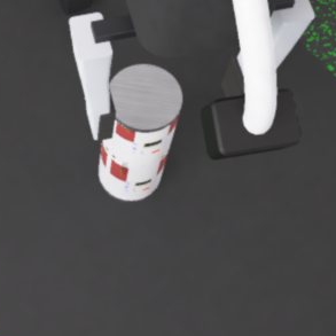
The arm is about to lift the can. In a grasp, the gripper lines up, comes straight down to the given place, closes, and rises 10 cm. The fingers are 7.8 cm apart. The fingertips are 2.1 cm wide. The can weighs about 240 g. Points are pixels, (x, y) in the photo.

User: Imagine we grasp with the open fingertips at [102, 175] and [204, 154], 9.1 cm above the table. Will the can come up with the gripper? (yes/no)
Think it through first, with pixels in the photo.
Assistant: Way in: clear.
The fingers overlap it by 4.3 cm from their tips.
They meet a corner or a slope.
That's too steep for friction to hold.
Answer: no
